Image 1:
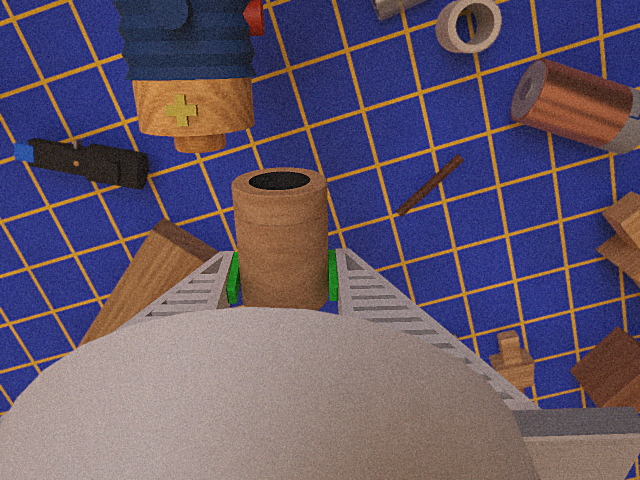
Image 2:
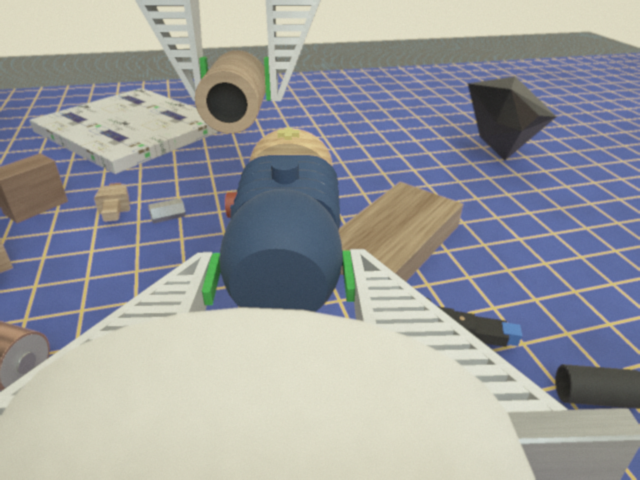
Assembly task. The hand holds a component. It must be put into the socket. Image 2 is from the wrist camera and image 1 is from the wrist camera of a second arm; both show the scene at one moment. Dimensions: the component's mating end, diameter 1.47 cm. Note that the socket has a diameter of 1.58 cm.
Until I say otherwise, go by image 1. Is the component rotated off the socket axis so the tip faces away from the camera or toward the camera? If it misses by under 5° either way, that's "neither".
neither
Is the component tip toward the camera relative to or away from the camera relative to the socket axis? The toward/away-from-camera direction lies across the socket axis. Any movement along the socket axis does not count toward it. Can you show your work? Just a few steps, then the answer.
Image 1: tip at (201, 147), socket at (279, 180)
Image 2: tip at (292, 160), socket at (226, 103)
Let g be the gap along the axis, d the offset away from image 1's camera, and s the offset to the right in image 1
s ≈ -20.4 mm
In image 1 it looks 10.4 mm out along the axis: 0.95 g + 0.3 d + 0.03 s = 10.4
In image 2 it looks 32.4 mm across the axis (right is positive): 0.67 d - 0.74 s = 32.4
Solving: g = 3.4 mm, d = 25.8 mm
So: away
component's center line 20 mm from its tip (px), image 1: (192, 76)
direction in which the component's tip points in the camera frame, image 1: [0.02, 0.92, 0.38]
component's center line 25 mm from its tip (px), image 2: (288, 191)
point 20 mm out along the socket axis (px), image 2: (217, 120)
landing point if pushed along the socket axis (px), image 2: (292, 157)
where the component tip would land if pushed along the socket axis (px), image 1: (202, 159)
